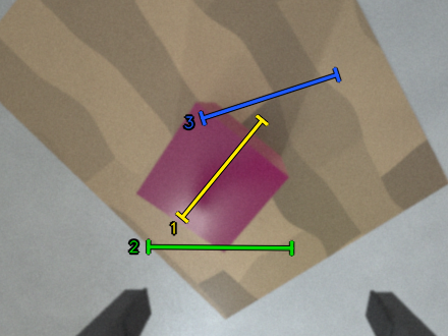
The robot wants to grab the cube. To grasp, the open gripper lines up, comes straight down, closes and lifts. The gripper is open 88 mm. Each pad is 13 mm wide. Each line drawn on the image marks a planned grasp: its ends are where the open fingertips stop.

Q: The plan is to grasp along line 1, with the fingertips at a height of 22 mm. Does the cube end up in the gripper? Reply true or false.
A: true
